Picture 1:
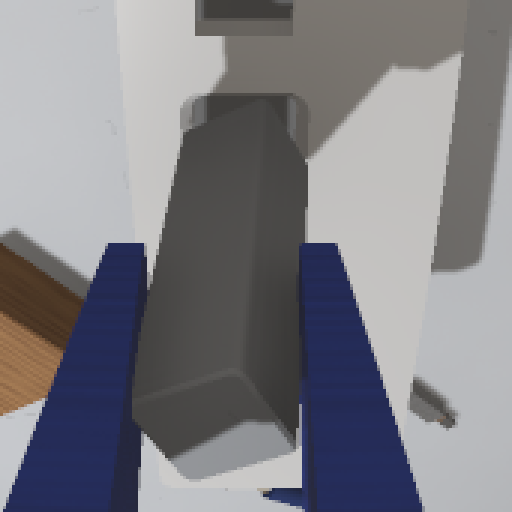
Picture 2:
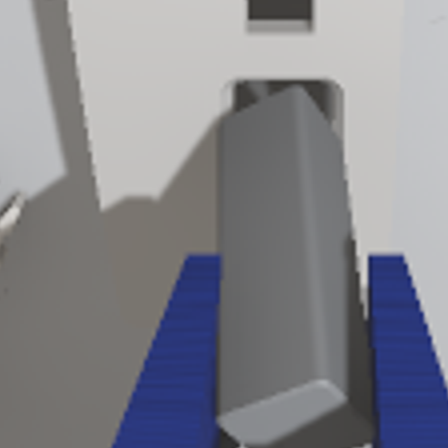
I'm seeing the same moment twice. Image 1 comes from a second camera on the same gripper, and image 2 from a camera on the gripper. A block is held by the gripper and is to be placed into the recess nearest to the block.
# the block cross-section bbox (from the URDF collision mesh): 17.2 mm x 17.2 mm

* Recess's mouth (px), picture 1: (244, 144)
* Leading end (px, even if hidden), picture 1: (246, 151)
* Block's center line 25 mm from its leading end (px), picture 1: (234, 241)
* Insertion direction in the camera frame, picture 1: [0.00, -0.61, 0.79]
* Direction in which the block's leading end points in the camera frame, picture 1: [0.07, -0.56, 0.83]
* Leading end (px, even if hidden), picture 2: (281, 133)
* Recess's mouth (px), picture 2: (282, 129)
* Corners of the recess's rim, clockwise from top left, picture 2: (230, 87), (333, 86), (332, 169), (235, 169)
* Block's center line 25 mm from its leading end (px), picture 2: (287, 231)
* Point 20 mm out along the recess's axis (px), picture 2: (279, 198)
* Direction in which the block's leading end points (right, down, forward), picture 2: [-0.07, -0.66, 0.75]
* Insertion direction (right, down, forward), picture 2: [0.00, -0.61, 0.79]
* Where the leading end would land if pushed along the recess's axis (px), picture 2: (281, 128)
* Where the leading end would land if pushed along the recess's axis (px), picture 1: (246, 145)
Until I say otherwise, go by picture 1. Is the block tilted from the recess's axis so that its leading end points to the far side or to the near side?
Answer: Far side
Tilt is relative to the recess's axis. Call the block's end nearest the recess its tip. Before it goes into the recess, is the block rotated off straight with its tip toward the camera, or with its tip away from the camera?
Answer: It's rotated with its tip away from the camera.
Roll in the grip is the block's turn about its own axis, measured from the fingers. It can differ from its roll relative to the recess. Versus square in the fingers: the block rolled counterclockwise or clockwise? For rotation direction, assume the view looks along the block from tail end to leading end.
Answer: Counterclockwise
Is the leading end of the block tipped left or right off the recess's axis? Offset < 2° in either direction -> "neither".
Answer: Right
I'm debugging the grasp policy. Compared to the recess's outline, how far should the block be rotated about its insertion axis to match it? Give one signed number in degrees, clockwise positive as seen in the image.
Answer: 29°
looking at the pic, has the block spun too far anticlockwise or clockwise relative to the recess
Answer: anticlockwise
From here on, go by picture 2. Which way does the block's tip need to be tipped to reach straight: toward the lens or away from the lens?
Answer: Away from the lens, by 3°.
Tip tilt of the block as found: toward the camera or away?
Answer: As found, the tip is tilted 3° toward the camera.
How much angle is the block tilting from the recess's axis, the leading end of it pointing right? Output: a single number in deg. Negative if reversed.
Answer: -4
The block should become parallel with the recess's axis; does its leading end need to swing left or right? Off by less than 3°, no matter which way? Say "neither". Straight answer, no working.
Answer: Right
